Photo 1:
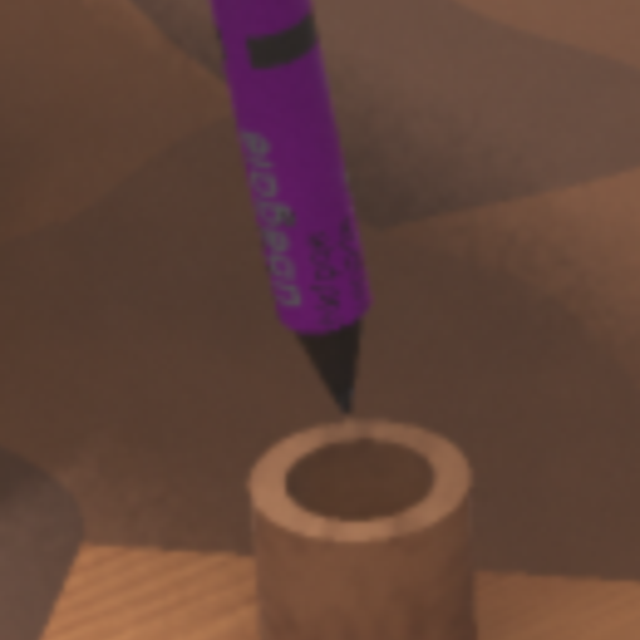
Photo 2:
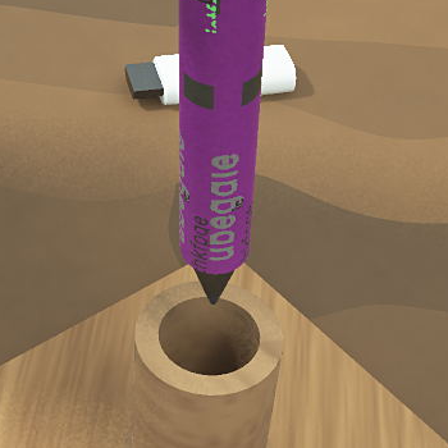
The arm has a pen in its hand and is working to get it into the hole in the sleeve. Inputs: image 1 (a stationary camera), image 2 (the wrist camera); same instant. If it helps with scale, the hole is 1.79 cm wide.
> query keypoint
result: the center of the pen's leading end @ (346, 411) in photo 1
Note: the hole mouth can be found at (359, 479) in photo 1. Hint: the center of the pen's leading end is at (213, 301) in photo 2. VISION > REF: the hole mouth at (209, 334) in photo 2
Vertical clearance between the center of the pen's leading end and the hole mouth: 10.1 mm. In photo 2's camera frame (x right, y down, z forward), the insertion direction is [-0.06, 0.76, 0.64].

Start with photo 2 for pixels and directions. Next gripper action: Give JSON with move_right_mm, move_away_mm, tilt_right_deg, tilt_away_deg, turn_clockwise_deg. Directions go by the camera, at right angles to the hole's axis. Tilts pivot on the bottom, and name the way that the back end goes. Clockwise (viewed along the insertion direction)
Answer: {"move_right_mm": -0.1, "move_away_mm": 1.4, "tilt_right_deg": 2, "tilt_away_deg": 7, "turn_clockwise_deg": 0}
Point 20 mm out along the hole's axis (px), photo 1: (352, 334)
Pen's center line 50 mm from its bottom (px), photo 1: (269, 44)
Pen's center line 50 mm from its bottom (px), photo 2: (220, 82)
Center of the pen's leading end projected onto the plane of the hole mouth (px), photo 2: (209, 341)
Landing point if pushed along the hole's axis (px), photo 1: (350, 484)

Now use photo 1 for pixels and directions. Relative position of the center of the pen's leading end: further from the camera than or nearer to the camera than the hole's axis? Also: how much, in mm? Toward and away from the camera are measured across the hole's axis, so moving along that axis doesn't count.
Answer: Nearer, 0.9 mm
